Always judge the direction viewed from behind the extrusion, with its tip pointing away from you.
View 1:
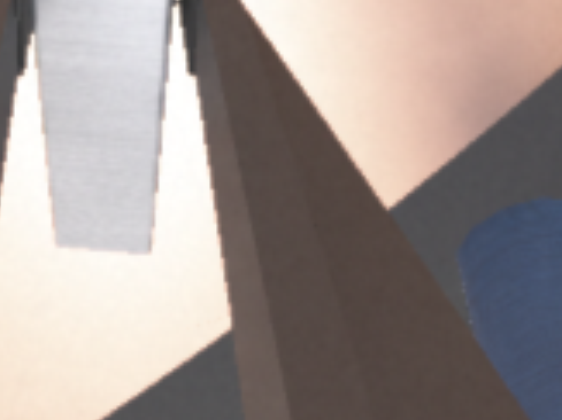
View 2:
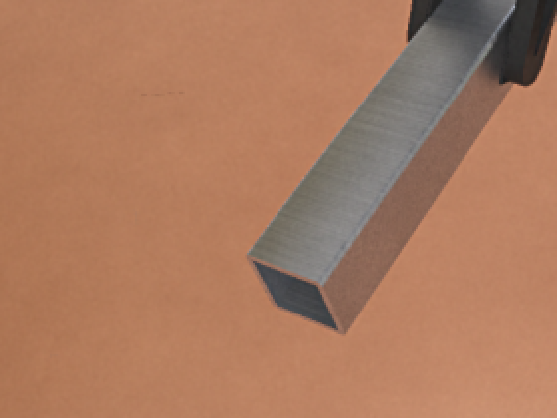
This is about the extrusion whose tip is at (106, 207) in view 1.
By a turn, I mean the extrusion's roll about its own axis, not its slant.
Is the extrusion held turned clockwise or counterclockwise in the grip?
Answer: clockwise

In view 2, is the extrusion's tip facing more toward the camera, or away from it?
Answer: toward
